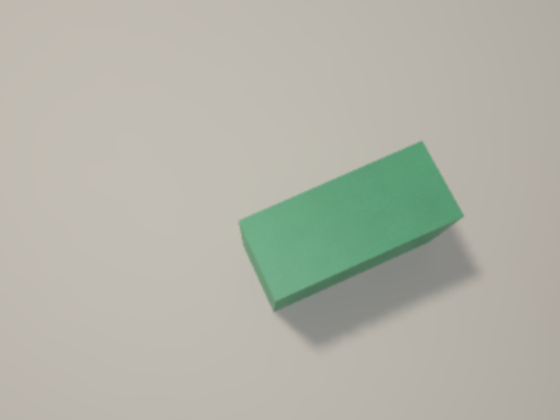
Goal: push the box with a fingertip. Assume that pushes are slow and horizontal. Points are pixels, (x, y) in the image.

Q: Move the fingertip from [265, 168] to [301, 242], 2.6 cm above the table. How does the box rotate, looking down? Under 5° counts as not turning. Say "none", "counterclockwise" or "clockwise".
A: counterclockwise
